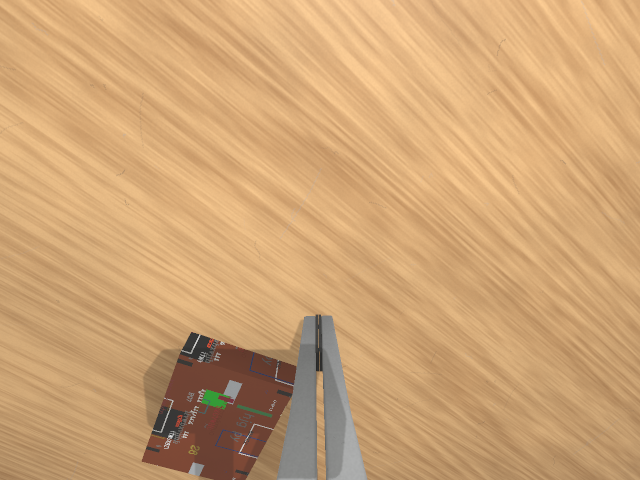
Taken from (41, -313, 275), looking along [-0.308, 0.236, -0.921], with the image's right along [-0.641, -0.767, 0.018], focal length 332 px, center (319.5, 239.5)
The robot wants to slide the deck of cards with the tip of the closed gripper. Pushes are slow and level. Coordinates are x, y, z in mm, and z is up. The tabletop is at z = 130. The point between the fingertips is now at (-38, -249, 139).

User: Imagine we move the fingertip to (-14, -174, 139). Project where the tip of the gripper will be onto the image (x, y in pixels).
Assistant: (181, 370)

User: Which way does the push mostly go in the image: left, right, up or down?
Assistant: left

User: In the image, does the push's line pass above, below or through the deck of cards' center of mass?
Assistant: Above it

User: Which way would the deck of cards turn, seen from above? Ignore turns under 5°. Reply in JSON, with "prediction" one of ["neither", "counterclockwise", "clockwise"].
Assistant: {"prediction": "counterclockwise"}

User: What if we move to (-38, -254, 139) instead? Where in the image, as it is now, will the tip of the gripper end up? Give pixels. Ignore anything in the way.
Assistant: (325, 318)

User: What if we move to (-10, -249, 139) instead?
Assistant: (279, 285)
